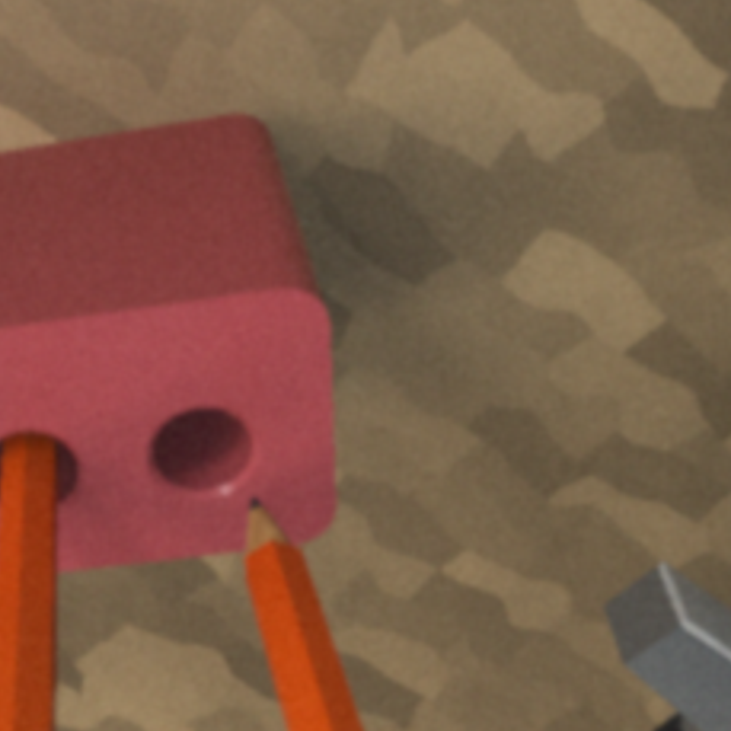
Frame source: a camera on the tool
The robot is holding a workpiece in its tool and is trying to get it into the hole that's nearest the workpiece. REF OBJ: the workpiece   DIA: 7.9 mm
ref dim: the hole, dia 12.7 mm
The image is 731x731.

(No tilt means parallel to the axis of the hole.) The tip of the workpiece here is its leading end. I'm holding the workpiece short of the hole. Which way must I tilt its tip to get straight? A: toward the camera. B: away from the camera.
A
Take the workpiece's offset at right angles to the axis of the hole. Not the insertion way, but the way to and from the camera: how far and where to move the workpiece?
7.4 mm closer to the camera
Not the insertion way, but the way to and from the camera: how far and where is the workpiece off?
7.4 mm too far from the camera
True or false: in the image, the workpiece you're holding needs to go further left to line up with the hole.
True
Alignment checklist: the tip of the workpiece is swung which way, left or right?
left
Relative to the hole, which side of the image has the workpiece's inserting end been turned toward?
Left
